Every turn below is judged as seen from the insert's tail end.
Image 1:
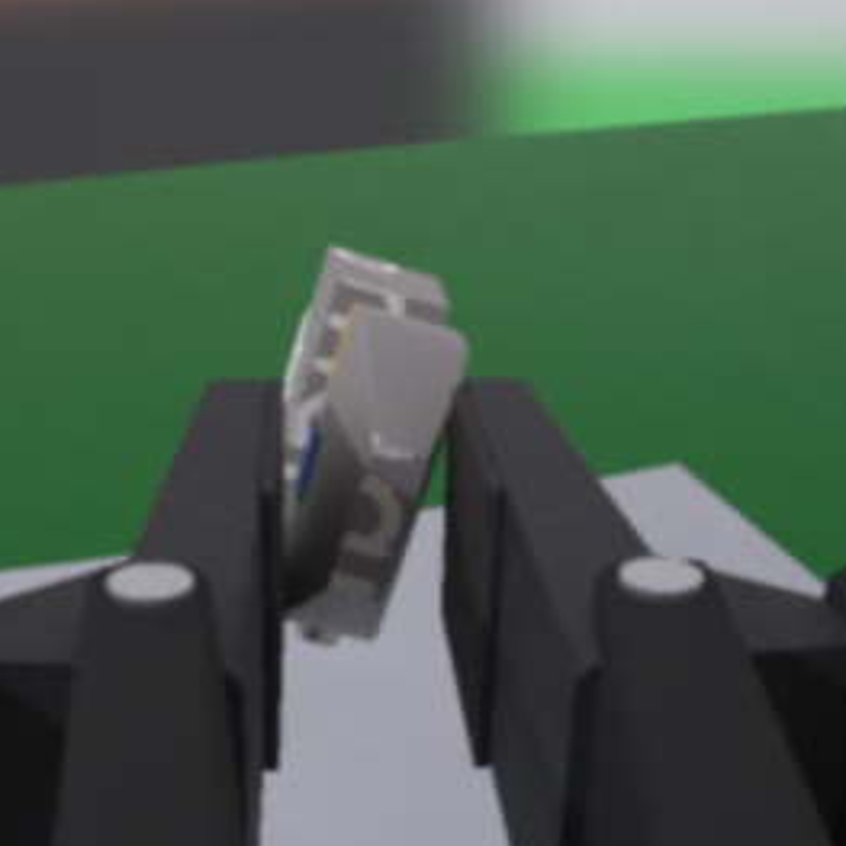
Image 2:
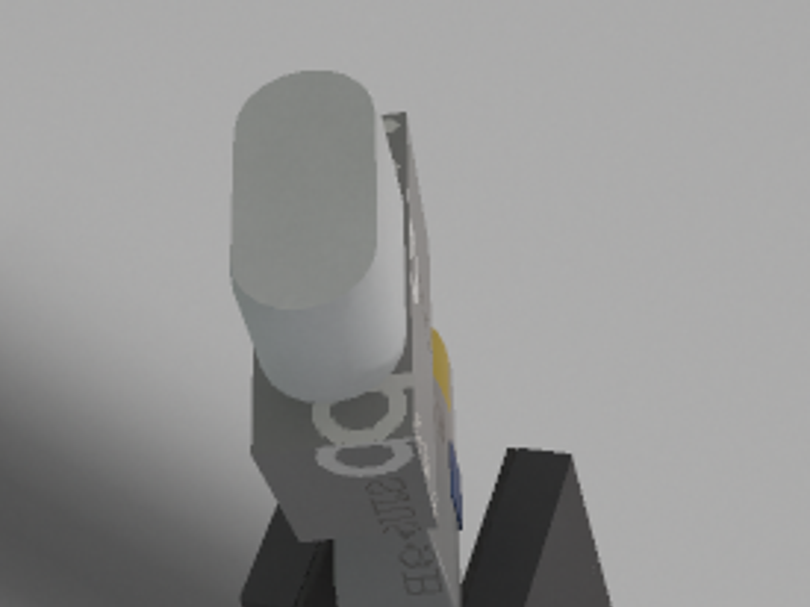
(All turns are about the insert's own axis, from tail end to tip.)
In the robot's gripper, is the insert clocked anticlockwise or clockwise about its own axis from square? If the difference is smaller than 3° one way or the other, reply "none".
Clockwise
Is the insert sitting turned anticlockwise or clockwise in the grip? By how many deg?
17° clockwise
